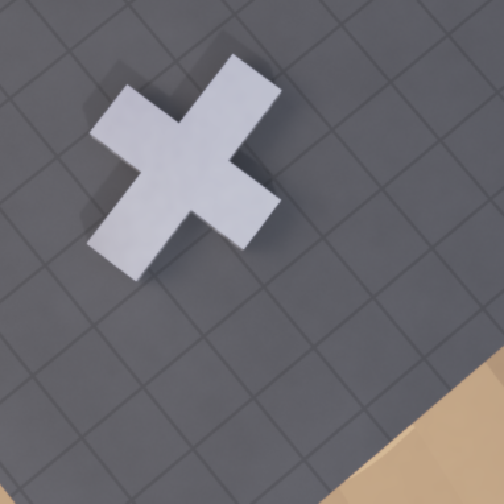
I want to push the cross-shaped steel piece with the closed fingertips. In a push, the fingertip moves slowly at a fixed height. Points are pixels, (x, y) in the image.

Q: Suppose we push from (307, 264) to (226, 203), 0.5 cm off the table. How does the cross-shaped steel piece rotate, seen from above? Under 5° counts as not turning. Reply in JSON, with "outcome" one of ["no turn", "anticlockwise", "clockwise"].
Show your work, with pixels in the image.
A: In the image, it goes mostly left.
The center of mass is at (185, 168).
The push's line passes through the center of mass.
Pushing left, through the center of mass, slides it with almost no turn.
Answer: {"outcome": "no turn"}
